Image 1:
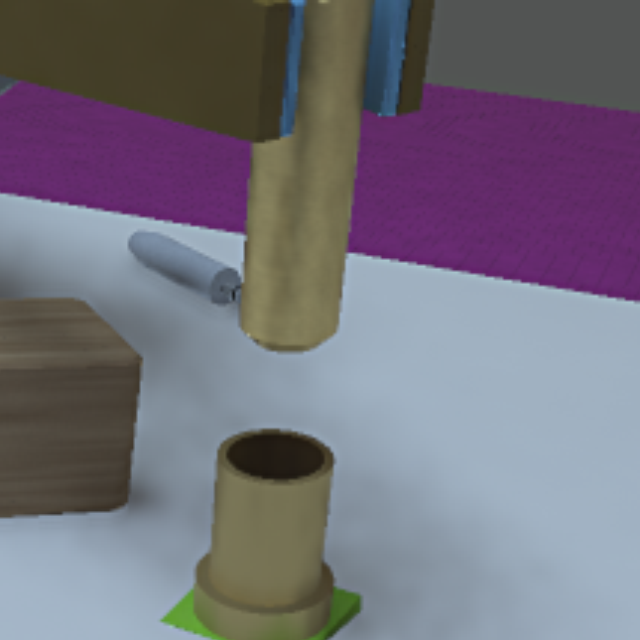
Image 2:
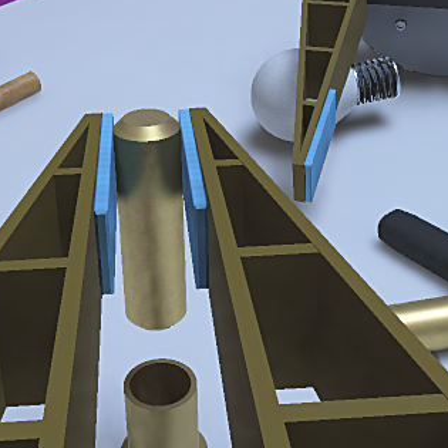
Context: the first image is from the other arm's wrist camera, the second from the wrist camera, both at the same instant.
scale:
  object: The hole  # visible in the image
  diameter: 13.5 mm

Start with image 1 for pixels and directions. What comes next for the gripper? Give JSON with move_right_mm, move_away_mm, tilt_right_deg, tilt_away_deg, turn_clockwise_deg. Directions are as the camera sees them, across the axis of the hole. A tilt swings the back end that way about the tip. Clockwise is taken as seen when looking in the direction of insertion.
{"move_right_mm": -0.1, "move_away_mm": 0.1, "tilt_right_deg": 0, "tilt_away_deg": 0, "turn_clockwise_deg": 0}
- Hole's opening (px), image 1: (275, 456)
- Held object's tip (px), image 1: (287, 338)
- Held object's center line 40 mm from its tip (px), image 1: (316, 18)
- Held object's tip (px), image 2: (156, 317)
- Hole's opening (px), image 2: (160, 383)
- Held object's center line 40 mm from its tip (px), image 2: (147, 144)
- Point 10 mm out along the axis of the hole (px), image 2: (158, 346)
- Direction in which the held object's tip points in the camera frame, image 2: [0.04, 0.93, 0.37]
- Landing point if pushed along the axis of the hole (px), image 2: (160, 383)
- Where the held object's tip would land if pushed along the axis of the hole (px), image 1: (276, 456)
